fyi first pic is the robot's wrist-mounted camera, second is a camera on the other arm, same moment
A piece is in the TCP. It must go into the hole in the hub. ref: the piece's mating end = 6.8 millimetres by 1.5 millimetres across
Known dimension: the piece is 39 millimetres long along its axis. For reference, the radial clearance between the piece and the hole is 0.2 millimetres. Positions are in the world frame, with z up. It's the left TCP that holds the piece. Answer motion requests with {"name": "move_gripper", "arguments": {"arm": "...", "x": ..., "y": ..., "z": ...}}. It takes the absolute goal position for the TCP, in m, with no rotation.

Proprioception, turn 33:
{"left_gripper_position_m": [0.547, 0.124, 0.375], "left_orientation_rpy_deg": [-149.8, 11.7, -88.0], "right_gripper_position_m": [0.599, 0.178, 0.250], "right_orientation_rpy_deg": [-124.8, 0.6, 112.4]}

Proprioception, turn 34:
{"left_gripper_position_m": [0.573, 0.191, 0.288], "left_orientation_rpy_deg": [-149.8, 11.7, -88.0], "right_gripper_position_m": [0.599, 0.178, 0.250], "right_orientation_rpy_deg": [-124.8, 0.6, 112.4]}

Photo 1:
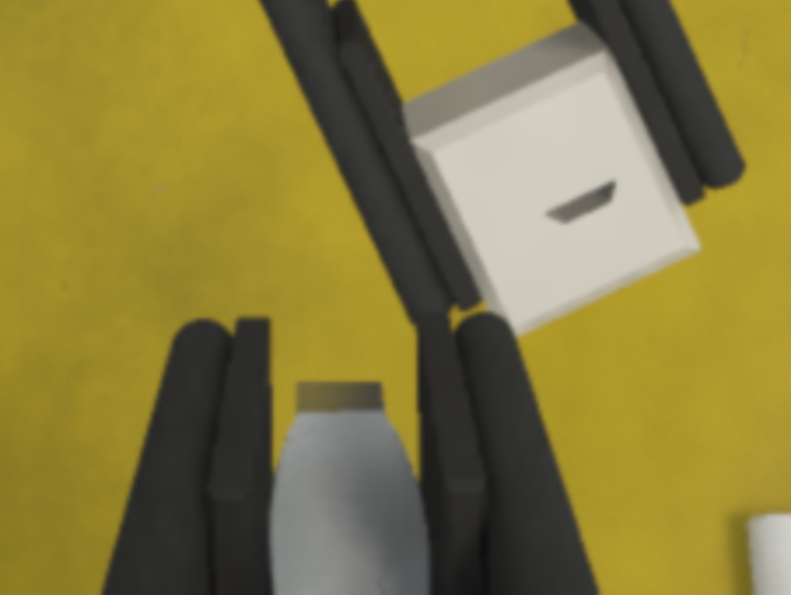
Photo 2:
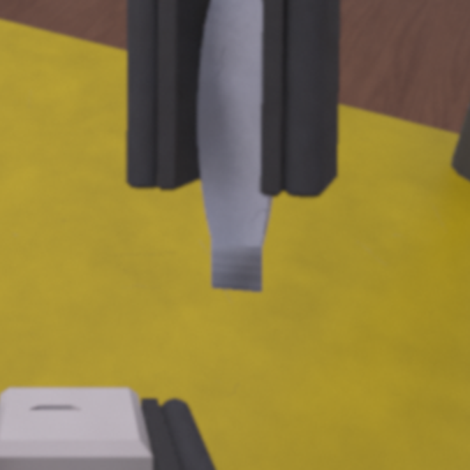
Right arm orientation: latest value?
[-124.8, 0.6, 112.4]
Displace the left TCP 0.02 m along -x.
{"name": "move_gripper", "arguments": {"arm": "left", "x": 0.553, "y": 0.191, "z": 0.288}}
